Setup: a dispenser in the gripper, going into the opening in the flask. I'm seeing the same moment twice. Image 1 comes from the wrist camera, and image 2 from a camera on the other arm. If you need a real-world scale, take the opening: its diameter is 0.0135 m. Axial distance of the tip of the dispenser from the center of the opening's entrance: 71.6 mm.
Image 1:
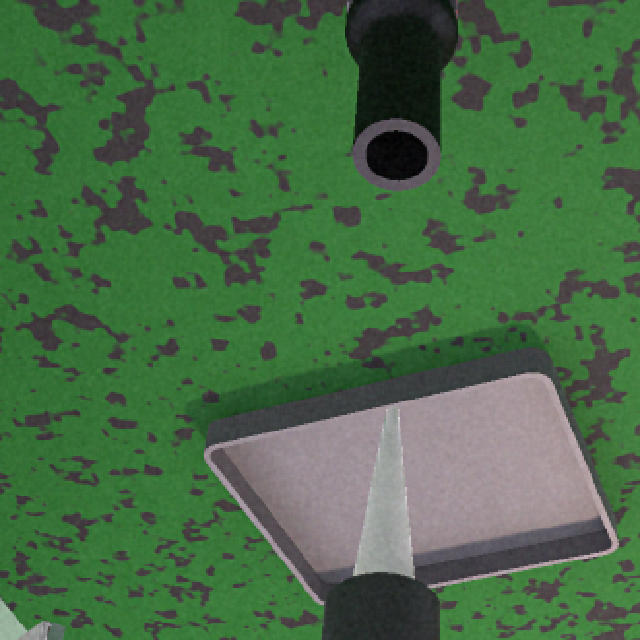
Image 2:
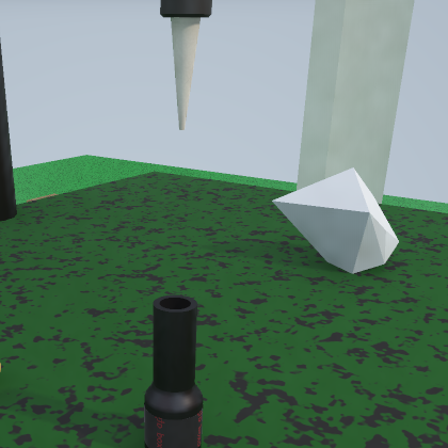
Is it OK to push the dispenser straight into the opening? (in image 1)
Not yet. Tilt the dispenser's tail end 2° toward the viewer, pivoting on its tip. Shift the dispenser 1.1 mm to the left. Then guide it straight in.
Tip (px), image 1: (392,410)
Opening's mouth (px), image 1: (396,156)
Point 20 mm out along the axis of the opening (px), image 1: (394,216)
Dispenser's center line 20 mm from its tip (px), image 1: (387,504)
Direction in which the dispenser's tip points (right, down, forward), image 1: [0.00, -0.76, 0.65]
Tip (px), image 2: (181,129)
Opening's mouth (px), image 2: (175,303)
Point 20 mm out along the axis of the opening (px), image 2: (175,259)
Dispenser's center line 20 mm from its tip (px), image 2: (183,72)
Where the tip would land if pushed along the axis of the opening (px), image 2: (178,303)
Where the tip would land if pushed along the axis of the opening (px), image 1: (401,159)
